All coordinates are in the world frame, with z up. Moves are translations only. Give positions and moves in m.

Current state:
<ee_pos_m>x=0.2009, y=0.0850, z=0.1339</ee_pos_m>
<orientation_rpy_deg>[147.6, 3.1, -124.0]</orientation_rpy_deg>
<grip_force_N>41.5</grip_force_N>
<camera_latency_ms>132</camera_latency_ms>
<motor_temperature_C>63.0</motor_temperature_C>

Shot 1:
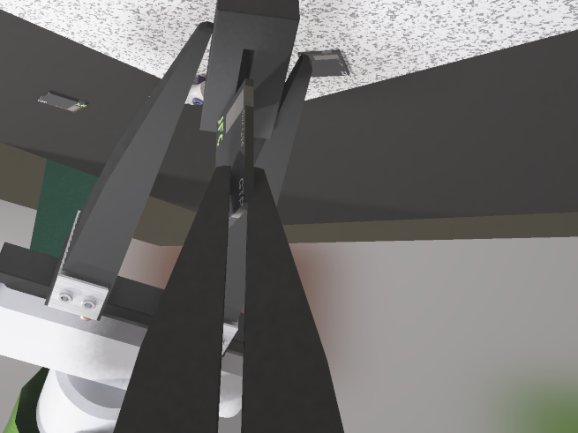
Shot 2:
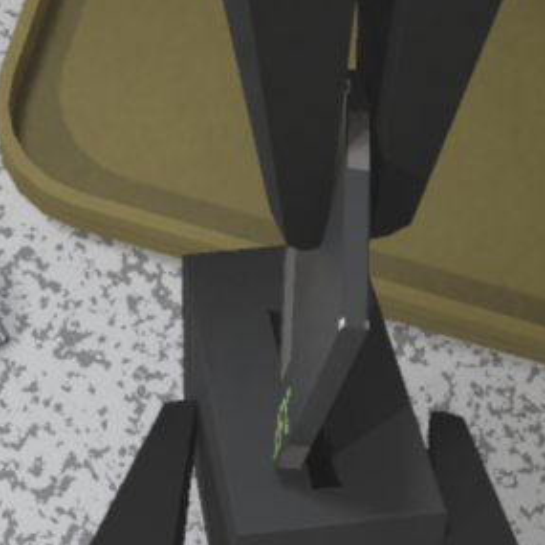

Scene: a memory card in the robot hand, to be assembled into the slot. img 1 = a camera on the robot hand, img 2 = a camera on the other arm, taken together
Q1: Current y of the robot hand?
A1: 0.0850 m
